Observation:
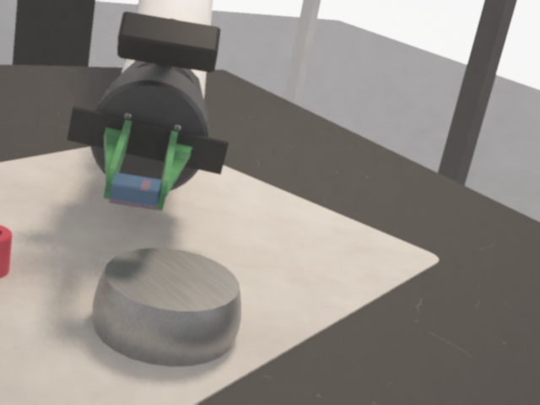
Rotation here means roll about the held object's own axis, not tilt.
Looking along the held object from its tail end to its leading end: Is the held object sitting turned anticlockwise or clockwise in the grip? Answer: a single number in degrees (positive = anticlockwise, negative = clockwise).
-4
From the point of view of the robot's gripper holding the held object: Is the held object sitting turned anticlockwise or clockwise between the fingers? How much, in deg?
4° clockwise
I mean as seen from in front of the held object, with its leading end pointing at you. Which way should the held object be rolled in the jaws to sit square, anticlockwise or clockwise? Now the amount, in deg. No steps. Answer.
4° clockwise
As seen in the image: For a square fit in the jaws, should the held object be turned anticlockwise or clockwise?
clockwise
